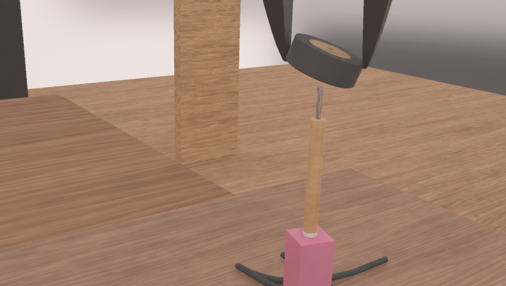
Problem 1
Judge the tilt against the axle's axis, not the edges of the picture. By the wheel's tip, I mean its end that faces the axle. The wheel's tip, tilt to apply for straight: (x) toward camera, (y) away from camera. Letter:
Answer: x
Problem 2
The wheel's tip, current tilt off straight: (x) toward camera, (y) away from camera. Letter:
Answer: y
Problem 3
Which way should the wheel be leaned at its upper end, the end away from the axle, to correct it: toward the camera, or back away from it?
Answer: Back away from it
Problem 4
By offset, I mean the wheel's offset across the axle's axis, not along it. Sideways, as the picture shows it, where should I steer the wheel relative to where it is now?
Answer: Further right
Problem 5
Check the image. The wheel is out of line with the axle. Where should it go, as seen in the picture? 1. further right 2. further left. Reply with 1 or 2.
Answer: 1
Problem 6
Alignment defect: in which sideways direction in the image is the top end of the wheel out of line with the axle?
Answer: Right
